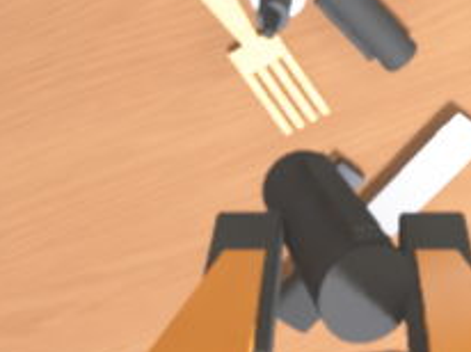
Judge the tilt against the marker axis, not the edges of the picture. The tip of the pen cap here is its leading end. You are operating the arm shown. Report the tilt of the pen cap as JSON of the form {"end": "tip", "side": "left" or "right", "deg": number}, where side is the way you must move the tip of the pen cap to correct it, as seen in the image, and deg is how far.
{"end": "tip", "side": "right", "deg": 15}
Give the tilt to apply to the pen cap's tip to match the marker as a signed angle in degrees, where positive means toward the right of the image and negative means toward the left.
+15°
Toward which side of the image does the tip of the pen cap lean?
Left
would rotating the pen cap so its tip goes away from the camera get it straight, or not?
no
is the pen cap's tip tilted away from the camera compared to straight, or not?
yes
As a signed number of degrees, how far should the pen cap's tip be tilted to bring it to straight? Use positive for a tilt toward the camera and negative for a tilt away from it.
+15°
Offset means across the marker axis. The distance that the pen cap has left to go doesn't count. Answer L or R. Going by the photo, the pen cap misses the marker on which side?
R
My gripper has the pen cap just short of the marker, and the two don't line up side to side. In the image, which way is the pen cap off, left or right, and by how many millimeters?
Right, 10.7 mm
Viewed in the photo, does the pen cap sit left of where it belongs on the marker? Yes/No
No
